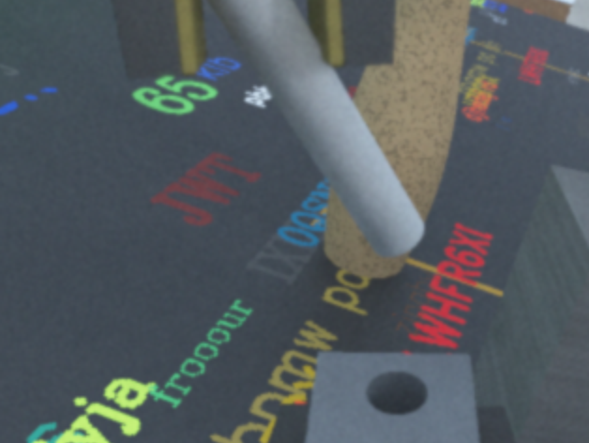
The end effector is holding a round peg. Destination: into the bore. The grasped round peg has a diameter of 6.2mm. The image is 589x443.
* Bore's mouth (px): (397, 392)
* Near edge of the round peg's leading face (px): (399, 255)
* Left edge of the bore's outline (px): (366, 391)
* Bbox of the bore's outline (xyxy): [366, 371, 427, 414]
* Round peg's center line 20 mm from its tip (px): (312, 98)
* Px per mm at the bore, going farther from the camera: 5.9
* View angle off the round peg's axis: 49°
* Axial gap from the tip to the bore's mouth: 21.3 mm
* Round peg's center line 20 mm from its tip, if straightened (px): (401, 61)
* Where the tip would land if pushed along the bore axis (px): (394, 383)
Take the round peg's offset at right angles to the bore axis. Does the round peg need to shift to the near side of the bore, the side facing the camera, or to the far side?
near
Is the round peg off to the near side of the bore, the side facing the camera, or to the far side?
far
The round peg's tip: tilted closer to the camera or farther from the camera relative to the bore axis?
Farther
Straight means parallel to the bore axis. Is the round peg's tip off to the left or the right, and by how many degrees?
The right, 25°
